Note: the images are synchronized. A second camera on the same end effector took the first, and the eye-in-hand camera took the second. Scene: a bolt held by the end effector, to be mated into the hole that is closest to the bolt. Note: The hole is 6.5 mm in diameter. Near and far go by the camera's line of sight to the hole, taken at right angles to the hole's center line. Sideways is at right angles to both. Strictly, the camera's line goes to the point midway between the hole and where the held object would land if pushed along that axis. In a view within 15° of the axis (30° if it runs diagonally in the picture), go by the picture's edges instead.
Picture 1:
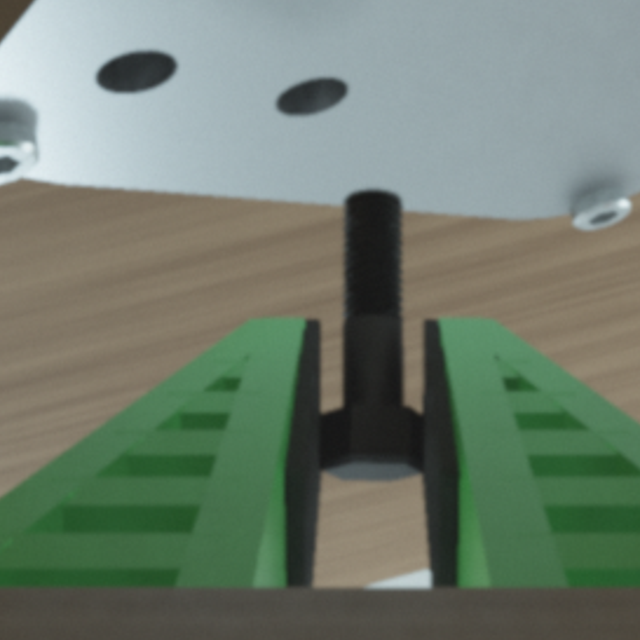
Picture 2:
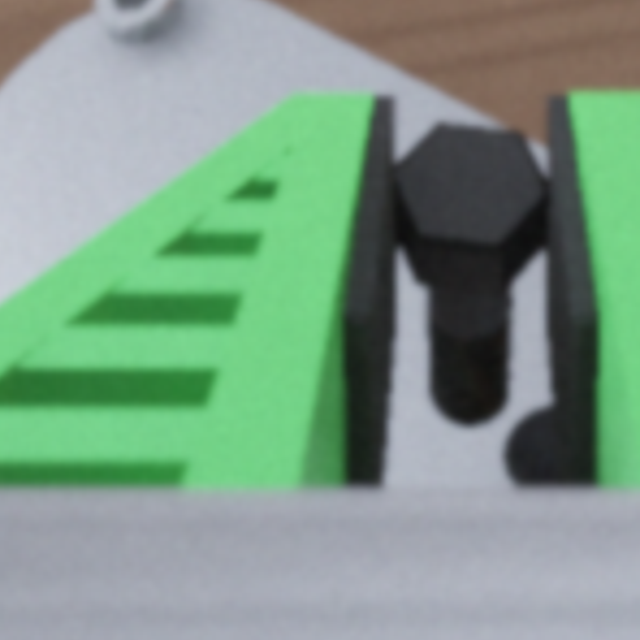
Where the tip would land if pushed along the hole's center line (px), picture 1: (340, 86)
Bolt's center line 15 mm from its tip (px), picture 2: (469, 260)
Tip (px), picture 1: (373, 199)
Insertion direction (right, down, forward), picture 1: [-0.25, -0.90, 0.36]
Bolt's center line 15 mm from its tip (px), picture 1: (373, 376)
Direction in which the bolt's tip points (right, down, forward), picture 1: [0.00, -0.94, 0.35]
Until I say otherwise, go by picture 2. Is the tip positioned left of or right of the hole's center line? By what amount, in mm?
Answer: 2.6 mm left
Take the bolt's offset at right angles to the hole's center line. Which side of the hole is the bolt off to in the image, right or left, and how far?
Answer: Left, 2.6 mm
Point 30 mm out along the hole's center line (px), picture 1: (404, 429)
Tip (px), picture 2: (469, 392)
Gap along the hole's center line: 10.9 mm
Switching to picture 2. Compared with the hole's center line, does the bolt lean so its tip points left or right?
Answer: Left
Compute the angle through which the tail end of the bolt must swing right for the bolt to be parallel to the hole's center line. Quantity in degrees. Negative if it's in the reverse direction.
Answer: -13.8
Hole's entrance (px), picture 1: (312, 97)
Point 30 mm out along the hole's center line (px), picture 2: (423, 213)
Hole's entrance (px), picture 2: (551, 451)
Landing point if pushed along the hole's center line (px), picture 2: (513, 467)
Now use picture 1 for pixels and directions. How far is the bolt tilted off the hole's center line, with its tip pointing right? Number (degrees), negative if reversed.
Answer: 14.8
